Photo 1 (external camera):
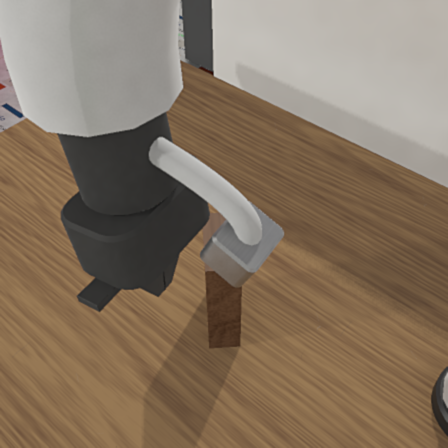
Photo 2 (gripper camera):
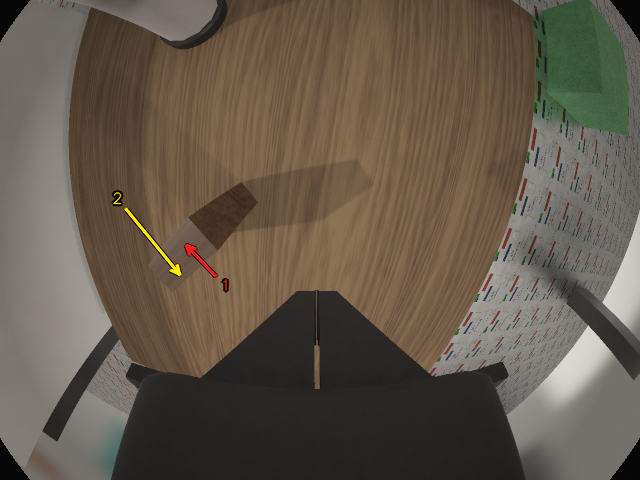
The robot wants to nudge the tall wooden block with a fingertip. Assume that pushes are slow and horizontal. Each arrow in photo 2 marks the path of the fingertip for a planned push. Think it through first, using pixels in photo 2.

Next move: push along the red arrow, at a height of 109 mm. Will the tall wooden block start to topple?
Center of mass: (209, 228)
Path: (215, 275) to (186, 245)
The push is 109 mm up, and the edge of the base is 16 mm past the center of mass.
Tipping takes table friction over about 0.1, and most tables have more.
Answer: Yes
